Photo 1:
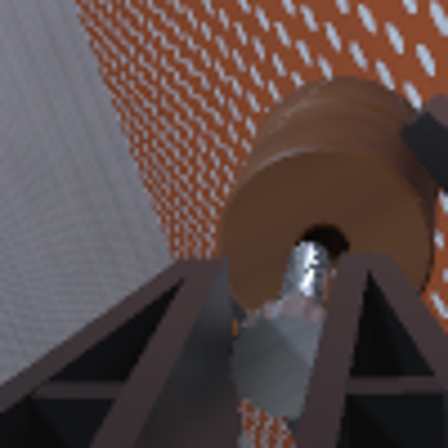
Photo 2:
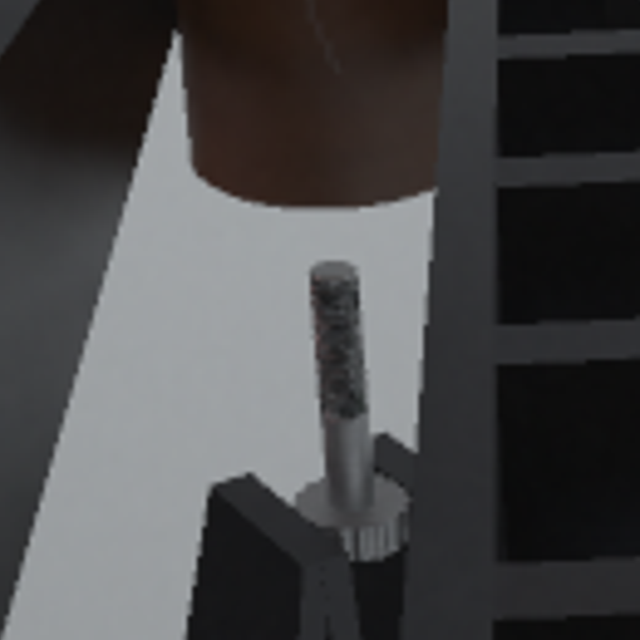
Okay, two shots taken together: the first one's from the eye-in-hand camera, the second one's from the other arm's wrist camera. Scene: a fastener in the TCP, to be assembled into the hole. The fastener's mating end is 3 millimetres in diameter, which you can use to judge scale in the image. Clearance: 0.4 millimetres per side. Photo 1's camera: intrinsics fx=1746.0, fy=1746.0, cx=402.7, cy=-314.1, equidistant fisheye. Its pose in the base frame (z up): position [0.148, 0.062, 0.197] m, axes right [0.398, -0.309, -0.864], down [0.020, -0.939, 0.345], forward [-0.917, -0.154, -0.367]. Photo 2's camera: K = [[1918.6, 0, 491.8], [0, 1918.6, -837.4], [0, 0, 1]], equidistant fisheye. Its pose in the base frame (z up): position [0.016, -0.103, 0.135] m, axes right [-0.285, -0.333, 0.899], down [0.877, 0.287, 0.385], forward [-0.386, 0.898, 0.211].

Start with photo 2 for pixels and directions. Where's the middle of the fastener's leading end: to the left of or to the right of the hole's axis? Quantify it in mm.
left, 0.8 mm
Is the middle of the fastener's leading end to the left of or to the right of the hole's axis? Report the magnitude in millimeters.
left, 0.8 mm
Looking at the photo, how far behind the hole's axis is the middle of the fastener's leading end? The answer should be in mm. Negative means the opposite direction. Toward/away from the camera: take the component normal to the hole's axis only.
1.9
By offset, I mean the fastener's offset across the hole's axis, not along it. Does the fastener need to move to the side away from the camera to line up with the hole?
No
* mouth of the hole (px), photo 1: [324, 249]
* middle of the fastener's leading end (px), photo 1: [310, 261]
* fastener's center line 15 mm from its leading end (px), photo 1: [292, 340]
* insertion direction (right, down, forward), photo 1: [0.04, -0.02, 1.00]
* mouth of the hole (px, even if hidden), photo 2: [337, 156]
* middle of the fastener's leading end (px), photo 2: [333, 269]
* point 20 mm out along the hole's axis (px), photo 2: [363, 446]
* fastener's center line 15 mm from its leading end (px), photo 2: [349, 477]
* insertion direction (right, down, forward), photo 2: [-0.06, -0.99, 0.13]
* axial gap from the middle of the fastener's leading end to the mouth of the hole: 8.3 mm
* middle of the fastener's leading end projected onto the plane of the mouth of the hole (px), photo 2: [322, 145]
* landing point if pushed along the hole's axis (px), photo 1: [319, 224]
